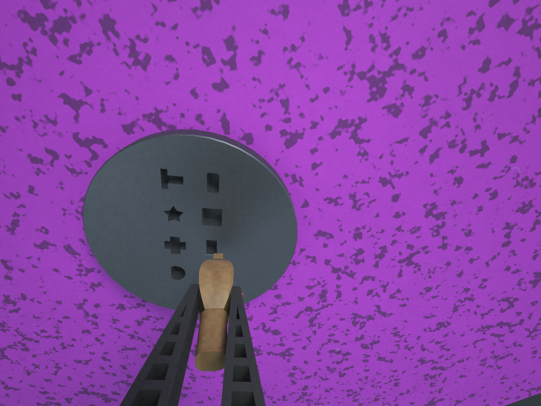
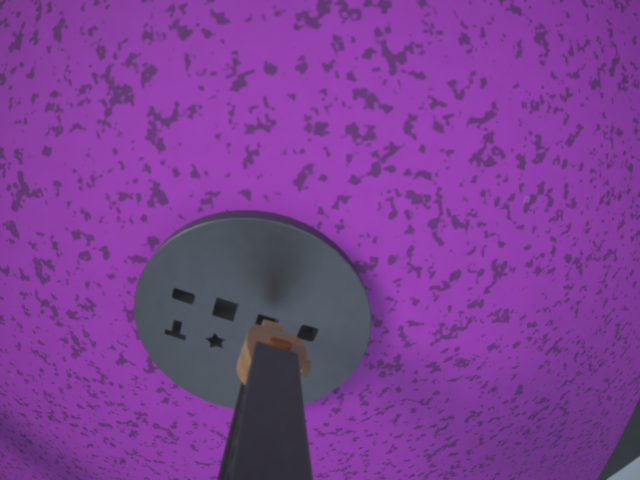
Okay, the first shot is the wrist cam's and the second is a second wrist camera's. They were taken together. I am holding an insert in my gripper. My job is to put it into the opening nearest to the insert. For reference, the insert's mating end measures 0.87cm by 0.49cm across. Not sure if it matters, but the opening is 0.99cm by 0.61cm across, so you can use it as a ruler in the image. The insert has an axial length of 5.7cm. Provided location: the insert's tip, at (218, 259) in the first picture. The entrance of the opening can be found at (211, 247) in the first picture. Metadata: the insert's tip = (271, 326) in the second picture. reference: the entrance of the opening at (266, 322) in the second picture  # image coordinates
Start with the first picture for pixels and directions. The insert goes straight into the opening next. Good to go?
No. Swing the insert's rear end 4 degrees left, pivoting on its tip. Move the insert 5.0 mm left. Then slide it straight in.
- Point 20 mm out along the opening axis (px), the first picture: (206, 271)
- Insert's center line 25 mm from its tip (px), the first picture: (215, 294)
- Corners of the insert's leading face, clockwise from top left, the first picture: (214, 253), (222, 253), (222, 265), (213, 265)
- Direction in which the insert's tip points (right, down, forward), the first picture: [-0.10, -0.46, 0.88]
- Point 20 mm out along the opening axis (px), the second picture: (265, 350)
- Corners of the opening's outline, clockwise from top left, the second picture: (258, 314), (279, 320), (275, 329), (254, 324)
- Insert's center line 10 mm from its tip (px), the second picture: (271, 339)
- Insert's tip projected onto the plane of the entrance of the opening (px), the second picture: (272, 314)
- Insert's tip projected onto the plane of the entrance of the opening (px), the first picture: (219, 249)
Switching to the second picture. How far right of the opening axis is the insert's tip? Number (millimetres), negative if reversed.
2.2
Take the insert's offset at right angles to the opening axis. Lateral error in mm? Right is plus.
2.2 mm
